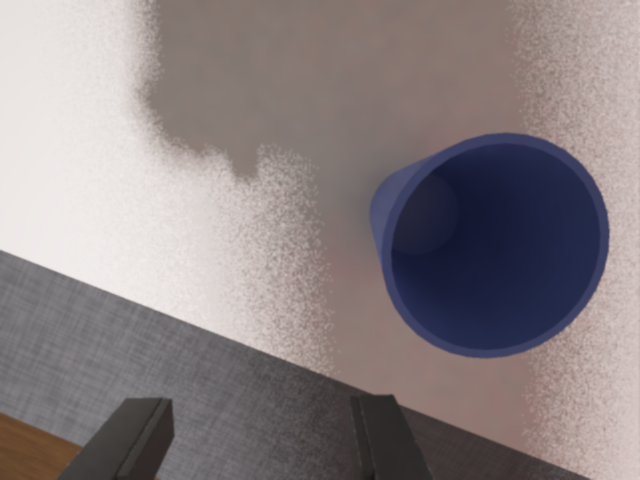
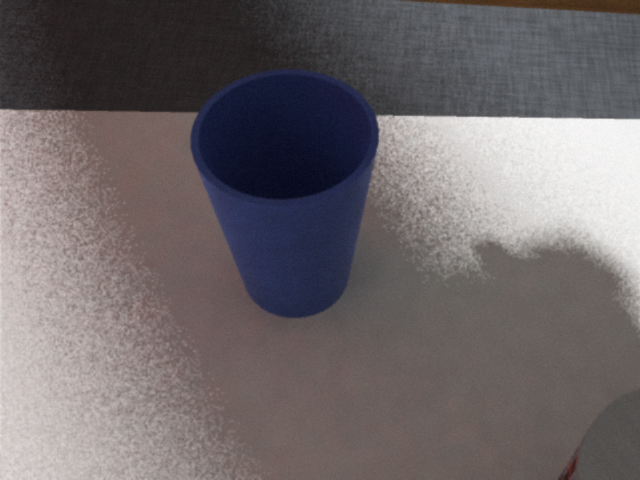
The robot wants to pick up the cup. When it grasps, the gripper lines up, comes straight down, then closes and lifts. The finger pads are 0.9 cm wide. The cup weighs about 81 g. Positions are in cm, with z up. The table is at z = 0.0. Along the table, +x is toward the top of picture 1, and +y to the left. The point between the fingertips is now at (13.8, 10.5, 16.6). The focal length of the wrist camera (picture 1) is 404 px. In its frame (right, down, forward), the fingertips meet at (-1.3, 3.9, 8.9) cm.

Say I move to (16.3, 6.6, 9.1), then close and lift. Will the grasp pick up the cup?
Yes

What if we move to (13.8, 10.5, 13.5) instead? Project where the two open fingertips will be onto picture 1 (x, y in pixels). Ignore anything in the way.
(208, 350) and (336, 349)

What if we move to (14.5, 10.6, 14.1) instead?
(199, 338) and (336, 336)

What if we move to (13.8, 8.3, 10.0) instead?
(287, 307) and (386, 307)

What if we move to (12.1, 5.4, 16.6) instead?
(404, 478) and (565, 474)

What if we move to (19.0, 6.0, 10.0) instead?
(350, 170) and (454, 171)

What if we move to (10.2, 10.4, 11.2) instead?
(232, 414) and (335, 412)

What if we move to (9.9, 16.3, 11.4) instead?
(65, 428) and (172, 426)

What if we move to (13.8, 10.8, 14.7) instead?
(185, 371) and (328, 370)
